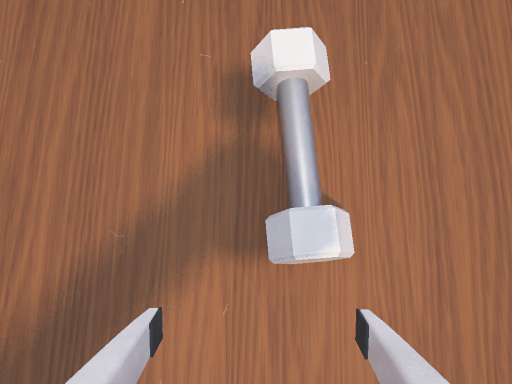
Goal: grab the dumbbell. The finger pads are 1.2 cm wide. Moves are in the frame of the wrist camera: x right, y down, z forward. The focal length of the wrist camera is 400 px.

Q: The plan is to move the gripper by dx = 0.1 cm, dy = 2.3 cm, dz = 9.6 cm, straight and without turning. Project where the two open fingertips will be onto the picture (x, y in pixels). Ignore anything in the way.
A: (200, 308) and (317, 309)

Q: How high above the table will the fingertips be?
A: 5.2 cm

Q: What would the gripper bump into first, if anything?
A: Nothing
